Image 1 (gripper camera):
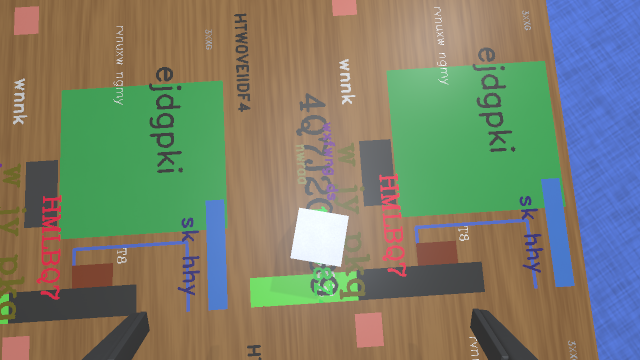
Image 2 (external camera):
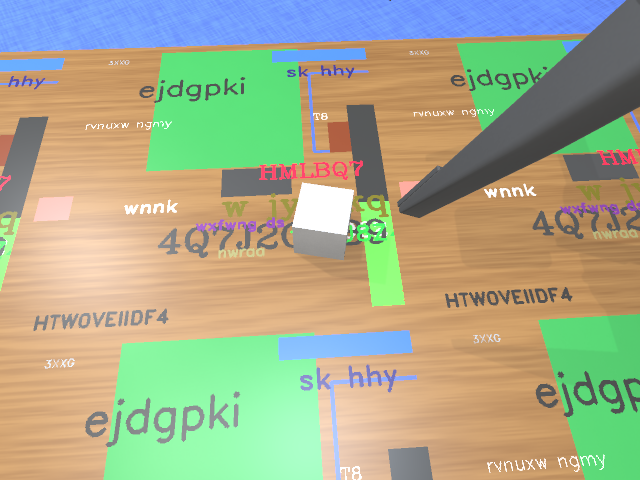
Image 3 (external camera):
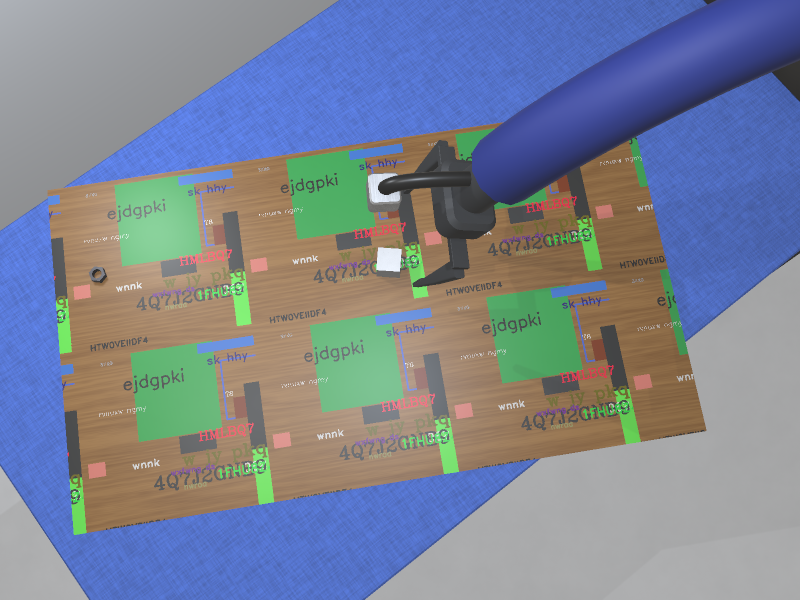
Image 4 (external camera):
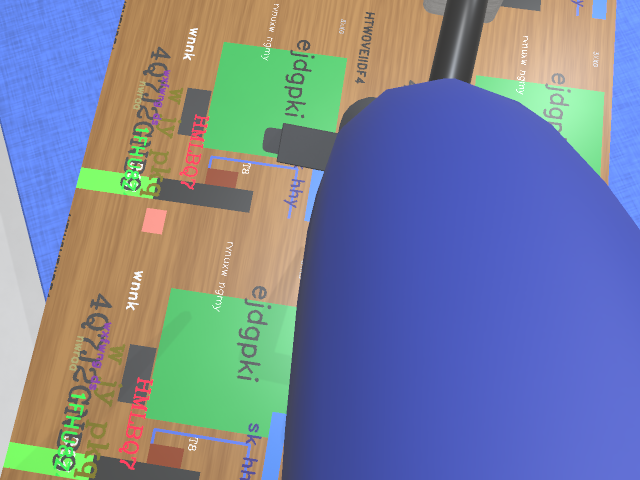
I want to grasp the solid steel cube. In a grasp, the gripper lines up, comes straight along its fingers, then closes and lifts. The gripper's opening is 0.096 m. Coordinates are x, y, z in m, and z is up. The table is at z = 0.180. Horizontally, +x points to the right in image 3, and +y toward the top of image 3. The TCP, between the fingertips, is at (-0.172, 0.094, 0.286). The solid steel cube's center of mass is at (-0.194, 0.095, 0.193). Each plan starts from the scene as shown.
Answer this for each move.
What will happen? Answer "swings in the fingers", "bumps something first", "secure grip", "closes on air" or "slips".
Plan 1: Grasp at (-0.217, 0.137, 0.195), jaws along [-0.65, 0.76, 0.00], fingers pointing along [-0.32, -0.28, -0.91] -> bumps something first
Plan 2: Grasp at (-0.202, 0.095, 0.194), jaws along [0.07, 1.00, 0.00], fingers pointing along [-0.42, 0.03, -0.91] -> secure grip
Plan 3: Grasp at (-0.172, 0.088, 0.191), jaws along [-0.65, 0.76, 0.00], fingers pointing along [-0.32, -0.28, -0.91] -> slips
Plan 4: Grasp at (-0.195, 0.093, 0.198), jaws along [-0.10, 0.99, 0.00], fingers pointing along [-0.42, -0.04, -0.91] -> secure grip
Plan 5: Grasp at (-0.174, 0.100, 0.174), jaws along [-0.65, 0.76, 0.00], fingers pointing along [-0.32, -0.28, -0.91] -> bumps something first
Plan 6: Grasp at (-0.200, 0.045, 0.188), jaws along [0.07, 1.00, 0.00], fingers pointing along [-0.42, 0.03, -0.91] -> bumps something first
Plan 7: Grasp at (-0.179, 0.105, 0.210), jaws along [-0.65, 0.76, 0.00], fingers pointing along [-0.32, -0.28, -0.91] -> closes on air
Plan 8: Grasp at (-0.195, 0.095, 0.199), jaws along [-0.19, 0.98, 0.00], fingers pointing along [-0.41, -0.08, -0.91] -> secure grip
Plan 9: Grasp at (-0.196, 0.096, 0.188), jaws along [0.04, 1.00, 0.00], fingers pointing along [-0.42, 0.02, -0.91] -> secure grip
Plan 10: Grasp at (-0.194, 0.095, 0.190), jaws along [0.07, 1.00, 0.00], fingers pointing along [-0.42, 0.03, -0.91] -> secure grip
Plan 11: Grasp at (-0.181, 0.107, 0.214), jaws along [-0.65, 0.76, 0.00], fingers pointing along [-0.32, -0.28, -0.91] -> closes on air
